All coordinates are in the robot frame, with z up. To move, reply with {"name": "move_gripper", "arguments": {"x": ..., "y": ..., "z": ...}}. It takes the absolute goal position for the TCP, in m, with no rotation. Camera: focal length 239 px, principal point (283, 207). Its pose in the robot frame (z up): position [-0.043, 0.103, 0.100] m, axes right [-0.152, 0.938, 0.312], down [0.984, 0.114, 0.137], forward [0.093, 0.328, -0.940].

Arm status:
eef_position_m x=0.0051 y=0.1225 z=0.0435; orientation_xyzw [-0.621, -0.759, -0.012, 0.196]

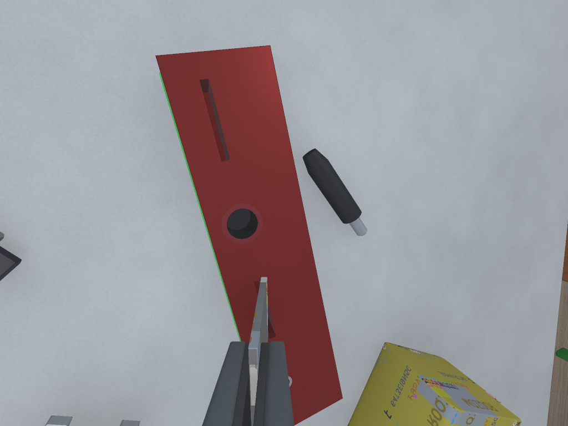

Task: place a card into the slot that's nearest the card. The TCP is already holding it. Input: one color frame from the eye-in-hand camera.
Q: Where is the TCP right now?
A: x=0.0051 y=0.1225 z=0.0435
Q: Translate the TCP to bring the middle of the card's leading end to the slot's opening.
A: {"name": "move_gripper", "arguments": {"x": 0.0074, "y": 0.1236, "z": 0.0413}}
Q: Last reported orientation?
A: [-0.621, -0.759, -0.012, 0.196]
